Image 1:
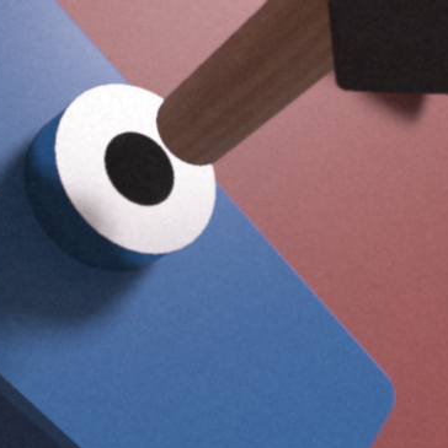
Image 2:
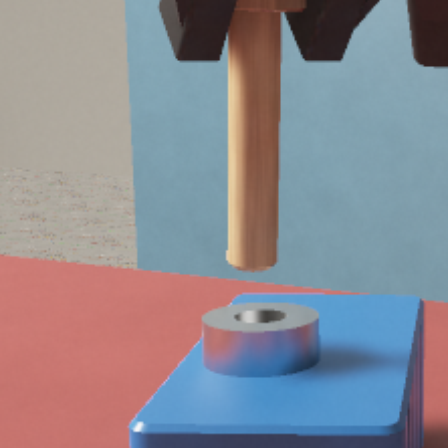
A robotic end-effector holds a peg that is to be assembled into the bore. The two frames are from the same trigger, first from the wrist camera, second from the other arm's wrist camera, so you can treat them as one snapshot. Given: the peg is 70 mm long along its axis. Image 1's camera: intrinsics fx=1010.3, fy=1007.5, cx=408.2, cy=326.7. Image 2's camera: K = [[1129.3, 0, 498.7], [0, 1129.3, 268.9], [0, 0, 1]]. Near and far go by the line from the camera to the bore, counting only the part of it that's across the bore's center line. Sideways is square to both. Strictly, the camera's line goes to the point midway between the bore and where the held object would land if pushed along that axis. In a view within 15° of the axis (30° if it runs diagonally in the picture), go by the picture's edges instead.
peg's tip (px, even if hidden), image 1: [187, 133]
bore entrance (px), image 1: [140, 168]
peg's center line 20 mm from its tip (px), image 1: [261, 69]
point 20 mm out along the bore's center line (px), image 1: [218, 117]
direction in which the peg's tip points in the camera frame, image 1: [-0.62, 0.25, 0.75]
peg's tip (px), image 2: [252, 266]
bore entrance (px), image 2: [260, 316]
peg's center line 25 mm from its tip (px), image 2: [253, 154]
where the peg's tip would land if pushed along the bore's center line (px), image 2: [253, 316]
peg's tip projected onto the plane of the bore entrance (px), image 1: [144, 161]

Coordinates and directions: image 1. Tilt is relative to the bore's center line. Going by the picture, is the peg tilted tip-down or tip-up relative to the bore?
tip-down

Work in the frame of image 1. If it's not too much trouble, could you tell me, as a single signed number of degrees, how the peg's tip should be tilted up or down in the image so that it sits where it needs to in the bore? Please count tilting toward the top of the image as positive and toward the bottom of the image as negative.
+4°

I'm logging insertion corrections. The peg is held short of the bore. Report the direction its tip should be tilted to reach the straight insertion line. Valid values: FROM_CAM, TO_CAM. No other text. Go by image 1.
TO_CAM

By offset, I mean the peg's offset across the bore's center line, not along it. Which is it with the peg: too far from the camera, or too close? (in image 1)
Too far from the camera, 1 mm.

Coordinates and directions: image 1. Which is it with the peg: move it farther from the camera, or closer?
Move it closer to the camera, 1 mm.

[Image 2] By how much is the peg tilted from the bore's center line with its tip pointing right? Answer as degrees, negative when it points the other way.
-2

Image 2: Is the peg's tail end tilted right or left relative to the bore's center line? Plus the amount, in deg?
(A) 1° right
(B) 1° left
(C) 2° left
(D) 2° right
D
